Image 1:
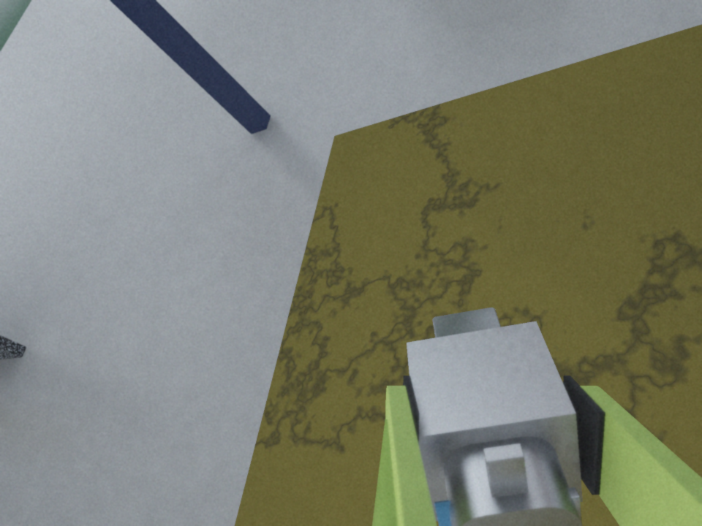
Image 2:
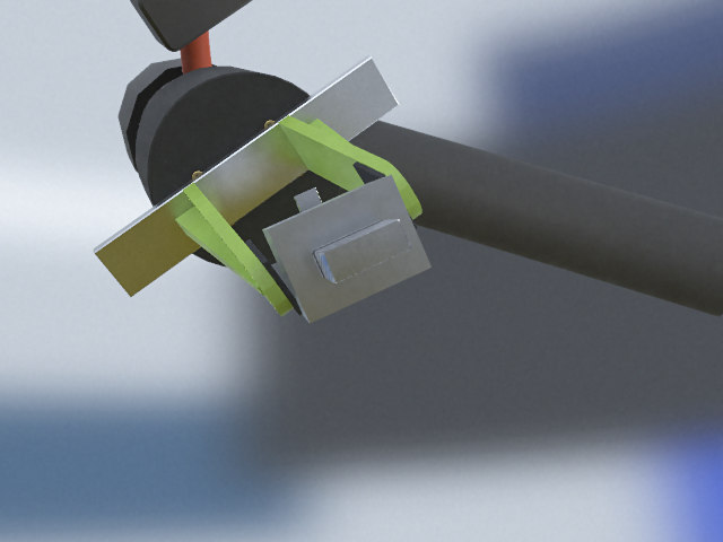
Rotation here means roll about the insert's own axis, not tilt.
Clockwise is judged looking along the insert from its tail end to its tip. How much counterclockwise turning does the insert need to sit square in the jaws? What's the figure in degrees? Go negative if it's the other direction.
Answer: -12
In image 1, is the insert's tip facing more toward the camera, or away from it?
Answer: Away
